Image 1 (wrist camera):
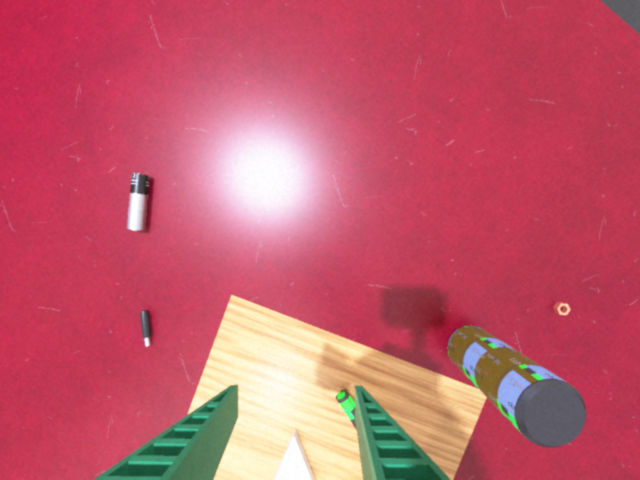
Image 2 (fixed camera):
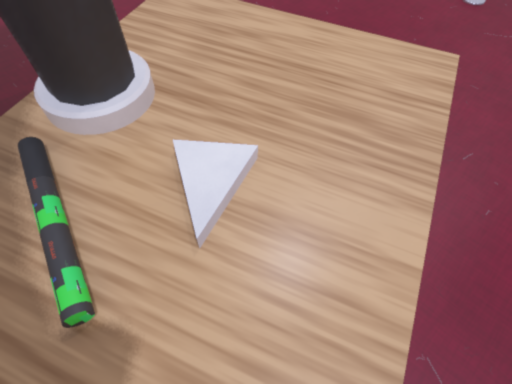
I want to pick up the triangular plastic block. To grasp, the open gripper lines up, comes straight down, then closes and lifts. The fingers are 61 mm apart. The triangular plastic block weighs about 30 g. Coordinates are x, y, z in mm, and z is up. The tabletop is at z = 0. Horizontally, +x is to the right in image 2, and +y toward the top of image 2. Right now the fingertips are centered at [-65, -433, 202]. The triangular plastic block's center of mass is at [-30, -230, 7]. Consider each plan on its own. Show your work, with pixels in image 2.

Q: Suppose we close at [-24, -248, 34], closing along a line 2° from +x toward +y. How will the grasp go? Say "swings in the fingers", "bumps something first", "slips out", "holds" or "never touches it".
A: Open fingertips: [163, 175] and [265, 173]
Their height above the table: 34 mm
Way in: clear.
Between the pads: nothing. They close 20 mm short of it.
Answer: never touches it

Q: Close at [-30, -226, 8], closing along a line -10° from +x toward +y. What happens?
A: Open fingertips: [169, 165] and [254, 178]
Their height above the table: 8 mm
Way in: clear.
The fingers overlap it by 6 mm from their tips.
Width at the pads: 51 mm
Once gripped, the pads press on it about 20° from head-on.
Weight: about 30 g
Center of mass: [210, 176], 4 mm horizontally from the middle of where it's gripped
The pads can hold that.
Answer: It's held firmly, and lifts cleanly.

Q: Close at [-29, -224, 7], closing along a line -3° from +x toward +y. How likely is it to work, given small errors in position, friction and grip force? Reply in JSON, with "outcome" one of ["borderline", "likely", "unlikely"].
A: Open fingertips: [170, 166] and [257, 171]
Their height above the table: 7 mm
Way in: clear.
The fingers overlap it by 7 mm from their tips.
Width at the pads: 53 mm
Once gripped, the pads press on it about 20° from head-on.
Weight: about 30 g
Center of mass: [210, 176], 7 mm horizontally from the middle of where it's gripped
The pads can hold that.
Answer: {"outcome": "likely"}

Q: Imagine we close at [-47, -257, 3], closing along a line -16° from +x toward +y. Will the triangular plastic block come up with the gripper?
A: Open fingertips: [140, 201] and [227, 224]
Their height above the table: 3 mm
Way in: clear.
The fingers overlap it by 11 mm from their tips.
Width at the pads: 21 mm
Once gripped, the pads press on it about 20° from head-on.
Weight: about 30 g
Center of mass: [210, 176], 30 mm horizontally from the middle of where it's gripped
The pads can hold that.
Answer: Yes.

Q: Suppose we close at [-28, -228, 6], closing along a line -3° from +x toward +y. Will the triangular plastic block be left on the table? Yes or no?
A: Open fingertips: [170, 173] and [258, 177]
Their height above the table: 6 mm
Way in: clear.
The fingers overlap it by 8 mm from their tips.
Width at the pads: 49 mm
Once gripped, the pads press on it about 20° from head-on.
Weight: about 30 g
Center of mass: [210, 176], 2 mm horizontally from the middle of where it's gripped
The pads can hold that.
Answer: No
